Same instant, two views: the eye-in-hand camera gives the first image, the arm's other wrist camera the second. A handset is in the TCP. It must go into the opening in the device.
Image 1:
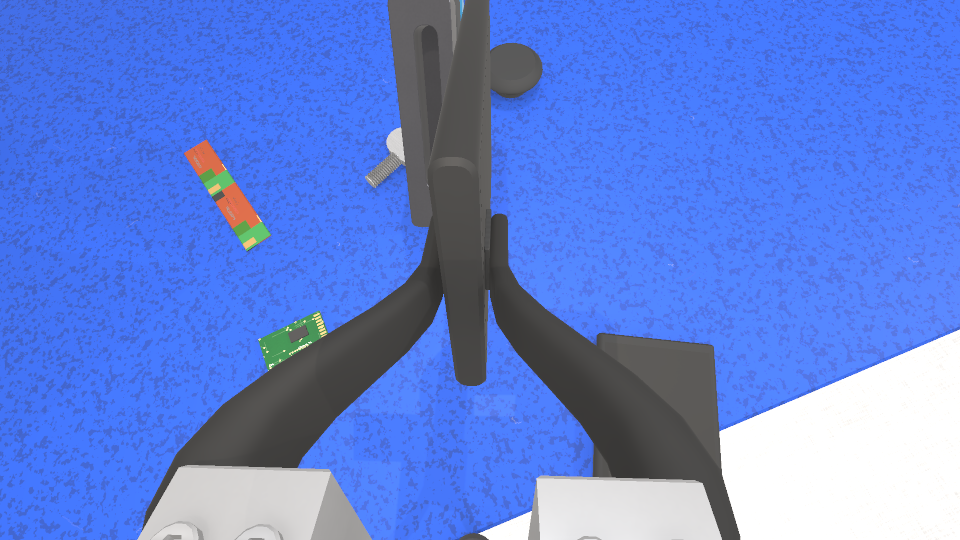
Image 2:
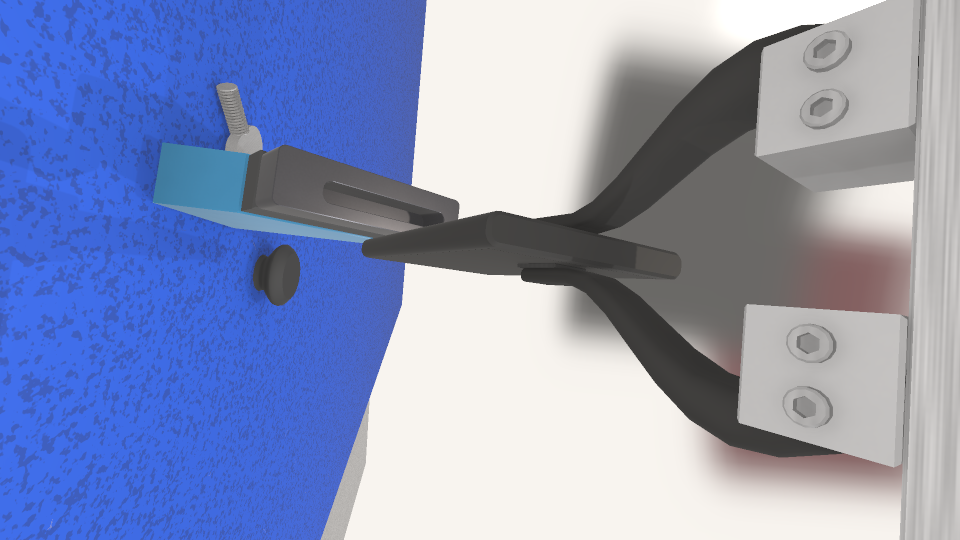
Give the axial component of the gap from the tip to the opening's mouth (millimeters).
21
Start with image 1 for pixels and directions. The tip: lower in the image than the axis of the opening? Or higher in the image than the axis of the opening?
Higher
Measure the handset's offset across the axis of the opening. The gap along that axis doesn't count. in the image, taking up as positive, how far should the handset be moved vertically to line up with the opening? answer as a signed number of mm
-11 mm
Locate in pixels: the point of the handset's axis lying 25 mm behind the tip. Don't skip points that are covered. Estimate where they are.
[477, 126]
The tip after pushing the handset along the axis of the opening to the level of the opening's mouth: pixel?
[482, 86]
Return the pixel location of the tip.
[480, 93]
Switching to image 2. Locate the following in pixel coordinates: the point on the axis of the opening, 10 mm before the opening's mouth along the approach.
[403, 206]
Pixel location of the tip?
[432, 258]
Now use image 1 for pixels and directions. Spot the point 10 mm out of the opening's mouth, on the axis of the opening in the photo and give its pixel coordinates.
[427, 119]
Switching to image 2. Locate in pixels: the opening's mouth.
[390, 208]
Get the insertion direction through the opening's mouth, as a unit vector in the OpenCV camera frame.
[-0.71, -0.03, 0.70]
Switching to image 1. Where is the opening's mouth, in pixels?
[431, 114]
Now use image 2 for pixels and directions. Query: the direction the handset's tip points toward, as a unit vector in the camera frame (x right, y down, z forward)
[-0.50, 0.00, 0.86]
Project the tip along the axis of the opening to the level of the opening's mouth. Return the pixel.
[404, 257]
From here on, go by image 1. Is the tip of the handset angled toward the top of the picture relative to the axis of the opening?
Yes
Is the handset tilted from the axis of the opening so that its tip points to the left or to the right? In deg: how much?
1 deg left
